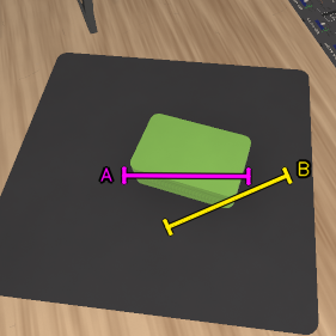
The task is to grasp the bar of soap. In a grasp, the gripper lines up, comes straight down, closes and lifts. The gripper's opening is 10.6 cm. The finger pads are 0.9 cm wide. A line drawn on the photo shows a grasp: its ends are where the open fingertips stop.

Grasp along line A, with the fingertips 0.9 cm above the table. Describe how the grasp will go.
It's held firmly, and lifts cleanly.
